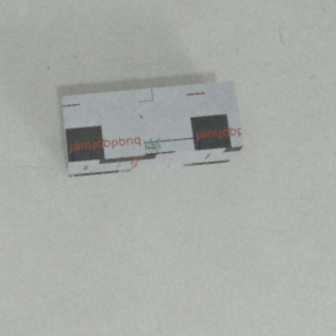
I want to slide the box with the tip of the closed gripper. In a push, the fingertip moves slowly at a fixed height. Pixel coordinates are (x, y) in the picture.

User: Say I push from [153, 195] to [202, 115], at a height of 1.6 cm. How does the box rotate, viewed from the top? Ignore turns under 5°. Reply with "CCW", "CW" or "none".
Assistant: CCW
